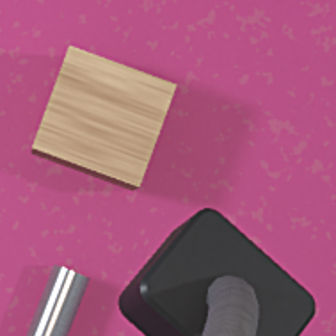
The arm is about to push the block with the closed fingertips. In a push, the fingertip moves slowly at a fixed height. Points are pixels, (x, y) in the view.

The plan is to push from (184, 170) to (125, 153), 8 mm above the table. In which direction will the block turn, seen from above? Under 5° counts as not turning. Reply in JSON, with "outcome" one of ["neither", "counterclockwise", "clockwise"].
{"outcome": "clockwise"}
